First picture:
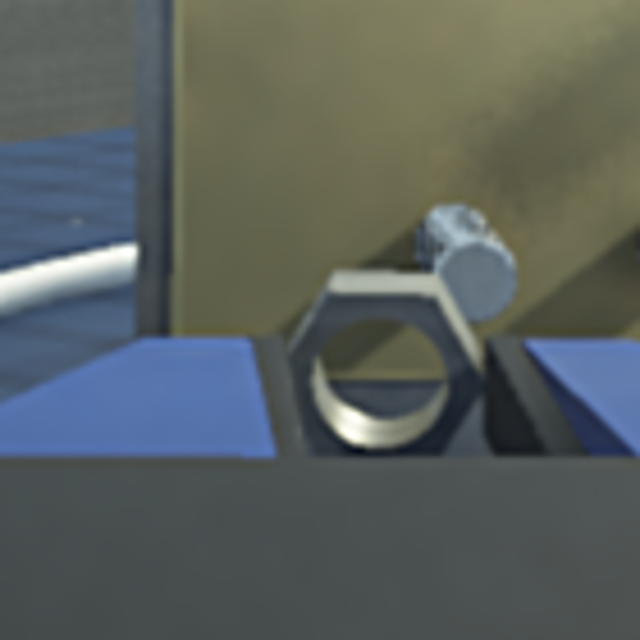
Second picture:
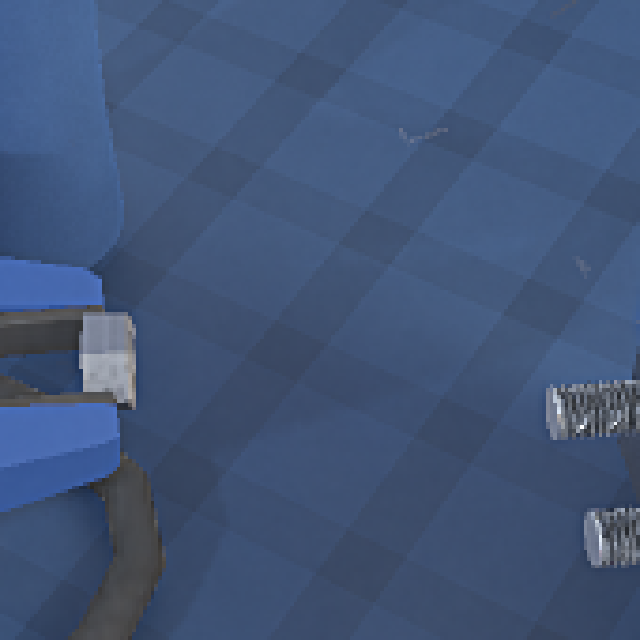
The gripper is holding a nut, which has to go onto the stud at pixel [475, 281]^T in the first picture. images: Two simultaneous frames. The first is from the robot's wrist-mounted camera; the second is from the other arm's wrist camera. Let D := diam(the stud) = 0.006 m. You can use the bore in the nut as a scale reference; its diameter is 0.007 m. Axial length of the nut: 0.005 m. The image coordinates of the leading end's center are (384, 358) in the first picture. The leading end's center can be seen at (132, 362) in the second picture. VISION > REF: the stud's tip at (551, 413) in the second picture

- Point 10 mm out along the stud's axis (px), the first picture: (490, 307)
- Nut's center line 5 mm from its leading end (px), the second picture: (86, 363)
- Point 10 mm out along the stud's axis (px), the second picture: (459, 421)
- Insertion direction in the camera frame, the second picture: [1.00, -0.09, 0.03]
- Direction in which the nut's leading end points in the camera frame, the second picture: [1.00, -0.04, -0.09]
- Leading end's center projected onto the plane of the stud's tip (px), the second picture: (534, 327)
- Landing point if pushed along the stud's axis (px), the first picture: (338, 232)
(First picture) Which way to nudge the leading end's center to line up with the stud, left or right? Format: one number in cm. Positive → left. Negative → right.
-0.95
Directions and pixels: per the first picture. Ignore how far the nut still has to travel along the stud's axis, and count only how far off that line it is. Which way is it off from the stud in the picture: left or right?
Left
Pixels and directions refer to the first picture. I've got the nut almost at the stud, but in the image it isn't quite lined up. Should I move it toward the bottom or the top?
bottom
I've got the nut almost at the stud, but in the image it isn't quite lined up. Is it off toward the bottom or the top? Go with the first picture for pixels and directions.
top
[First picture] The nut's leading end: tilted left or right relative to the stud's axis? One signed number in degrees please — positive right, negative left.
7
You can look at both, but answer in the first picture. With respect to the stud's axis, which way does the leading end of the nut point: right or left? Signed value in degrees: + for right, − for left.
7
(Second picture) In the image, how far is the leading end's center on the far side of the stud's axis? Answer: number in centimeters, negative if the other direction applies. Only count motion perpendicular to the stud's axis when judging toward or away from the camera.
0.35
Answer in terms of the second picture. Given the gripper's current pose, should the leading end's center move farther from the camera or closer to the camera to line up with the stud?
Closer
